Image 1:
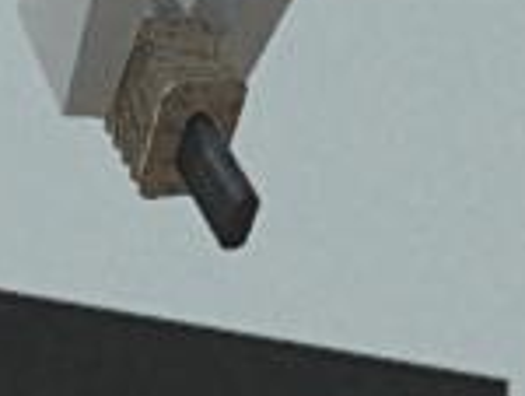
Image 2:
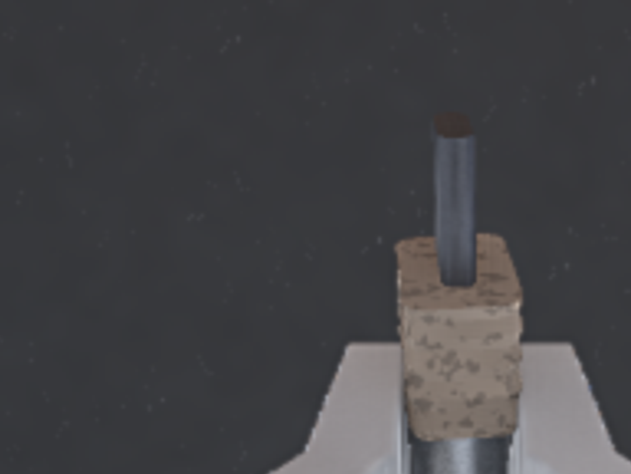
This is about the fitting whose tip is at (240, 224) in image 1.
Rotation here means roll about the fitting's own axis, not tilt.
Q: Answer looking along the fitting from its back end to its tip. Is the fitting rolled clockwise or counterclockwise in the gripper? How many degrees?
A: 5.3 degrees clockwise
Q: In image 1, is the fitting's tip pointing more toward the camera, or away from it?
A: Toward
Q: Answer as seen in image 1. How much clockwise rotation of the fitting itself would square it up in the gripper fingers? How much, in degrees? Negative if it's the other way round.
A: +5.3
